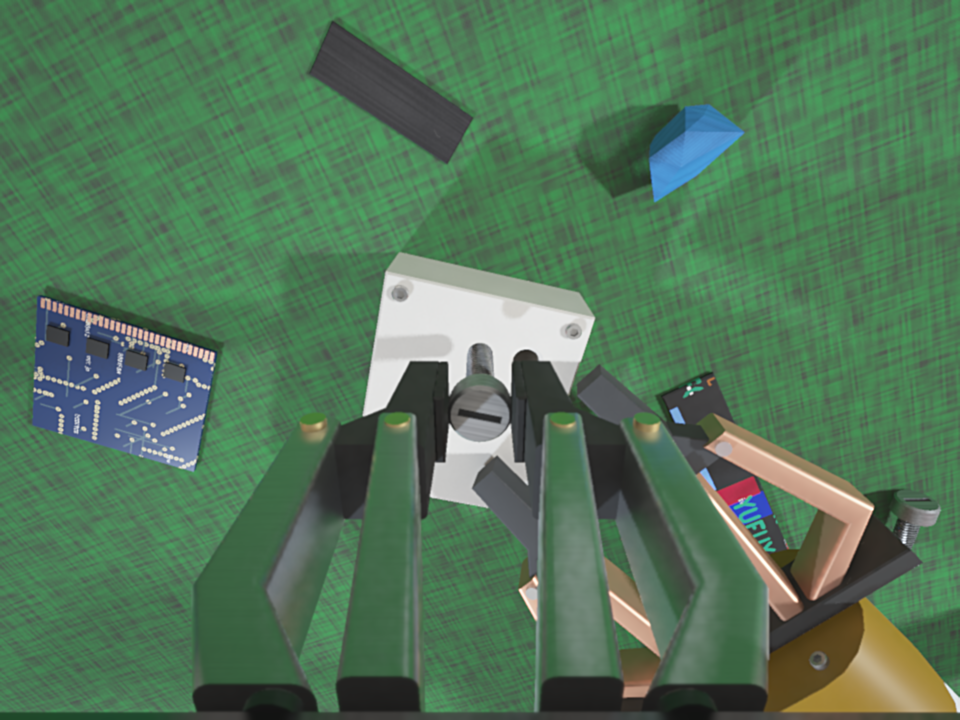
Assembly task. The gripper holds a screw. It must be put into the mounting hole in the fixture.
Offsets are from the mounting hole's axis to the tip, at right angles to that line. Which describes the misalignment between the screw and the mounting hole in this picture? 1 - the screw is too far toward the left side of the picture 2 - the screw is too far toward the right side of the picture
1

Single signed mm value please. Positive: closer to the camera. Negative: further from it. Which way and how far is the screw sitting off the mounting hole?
8.5

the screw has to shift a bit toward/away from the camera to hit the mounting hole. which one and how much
away, 8.5 mm

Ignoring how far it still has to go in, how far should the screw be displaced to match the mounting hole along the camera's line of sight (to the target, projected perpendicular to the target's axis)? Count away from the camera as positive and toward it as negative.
+8.5 mm
